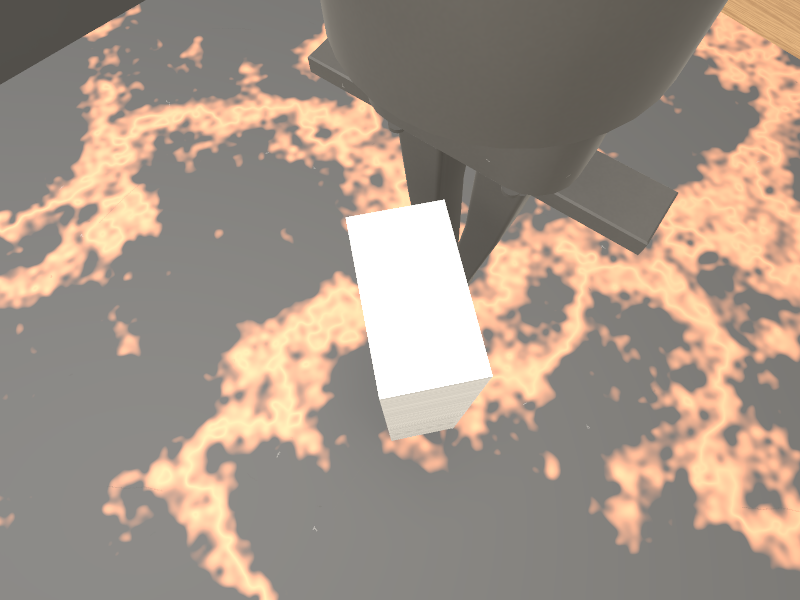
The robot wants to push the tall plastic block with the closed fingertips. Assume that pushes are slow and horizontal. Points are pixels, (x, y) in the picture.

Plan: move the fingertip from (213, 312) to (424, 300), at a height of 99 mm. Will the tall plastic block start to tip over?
Yes
